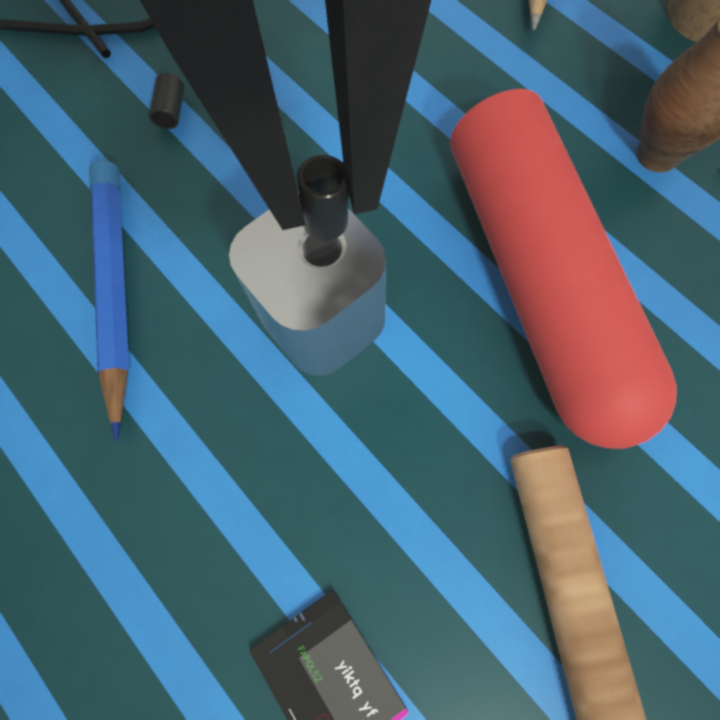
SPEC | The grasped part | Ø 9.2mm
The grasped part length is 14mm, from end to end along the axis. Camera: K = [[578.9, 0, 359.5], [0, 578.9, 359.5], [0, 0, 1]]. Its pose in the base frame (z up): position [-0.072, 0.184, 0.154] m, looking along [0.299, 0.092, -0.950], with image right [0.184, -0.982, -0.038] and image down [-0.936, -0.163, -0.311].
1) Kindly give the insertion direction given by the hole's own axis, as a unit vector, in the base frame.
[0.00, 0.00, -1.00]
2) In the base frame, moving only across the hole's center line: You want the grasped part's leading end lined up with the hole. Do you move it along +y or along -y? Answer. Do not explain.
+y
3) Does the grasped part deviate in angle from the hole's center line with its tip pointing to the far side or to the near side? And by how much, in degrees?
0°
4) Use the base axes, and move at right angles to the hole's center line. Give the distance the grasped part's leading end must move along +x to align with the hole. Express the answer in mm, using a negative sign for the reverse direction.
4
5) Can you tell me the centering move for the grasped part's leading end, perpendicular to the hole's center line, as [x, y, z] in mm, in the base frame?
[3.9, 3.4, 0.0]
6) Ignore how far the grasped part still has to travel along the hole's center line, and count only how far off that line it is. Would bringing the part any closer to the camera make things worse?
Yes
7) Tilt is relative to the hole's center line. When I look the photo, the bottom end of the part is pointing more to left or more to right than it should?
left
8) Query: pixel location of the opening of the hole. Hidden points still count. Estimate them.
(321, 246)
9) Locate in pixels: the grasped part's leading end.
(325, 220)
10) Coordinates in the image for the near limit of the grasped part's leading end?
(329, 240)
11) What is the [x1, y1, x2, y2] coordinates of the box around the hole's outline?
[301, 228, 341, 264]
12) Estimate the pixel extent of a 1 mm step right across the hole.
4.3
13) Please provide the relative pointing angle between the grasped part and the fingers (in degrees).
4°
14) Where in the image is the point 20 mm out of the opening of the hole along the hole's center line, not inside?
(311, 196)
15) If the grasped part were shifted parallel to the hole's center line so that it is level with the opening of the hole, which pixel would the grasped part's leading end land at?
(332, 263)
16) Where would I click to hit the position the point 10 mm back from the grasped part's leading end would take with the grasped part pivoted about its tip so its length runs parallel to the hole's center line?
(319, 190)
